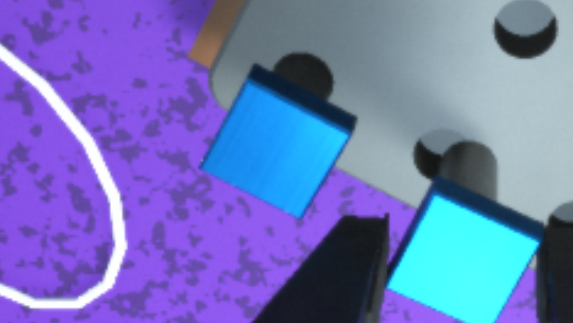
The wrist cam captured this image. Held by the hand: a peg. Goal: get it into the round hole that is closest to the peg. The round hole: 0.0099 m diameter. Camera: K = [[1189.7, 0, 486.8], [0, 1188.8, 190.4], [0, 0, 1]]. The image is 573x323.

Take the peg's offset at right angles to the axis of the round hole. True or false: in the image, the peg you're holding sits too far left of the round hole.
False

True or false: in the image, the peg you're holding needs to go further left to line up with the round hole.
True

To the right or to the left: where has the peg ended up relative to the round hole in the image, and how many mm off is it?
To the right, 4 mm

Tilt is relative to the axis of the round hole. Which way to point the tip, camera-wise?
Toward the camera.

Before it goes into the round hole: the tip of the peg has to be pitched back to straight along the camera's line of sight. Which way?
Toward the lens

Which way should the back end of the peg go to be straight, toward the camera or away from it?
Away from the camera, by 5°.
